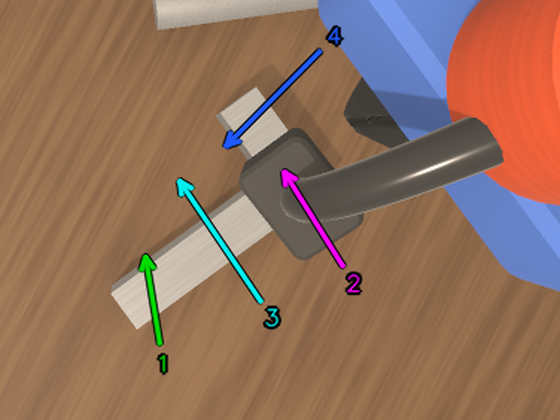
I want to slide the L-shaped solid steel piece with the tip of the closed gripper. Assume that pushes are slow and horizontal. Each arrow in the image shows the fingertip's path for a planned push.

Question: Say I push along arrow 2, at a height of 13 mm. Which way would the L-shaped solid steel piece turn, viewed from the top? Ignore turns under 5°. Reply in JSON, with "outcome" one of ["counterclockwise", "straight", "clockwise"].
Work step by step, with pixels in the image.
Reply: The push goes from (342, 265) to (284, 171).
In the image, it goes mostly up.
The center of mass is at (228, 211).
The push's line passes right of the center of mass.
Pushing up, right of the center of mass, turns it counterclockwise.
Answer: {"outcome": "counterclockwise"}
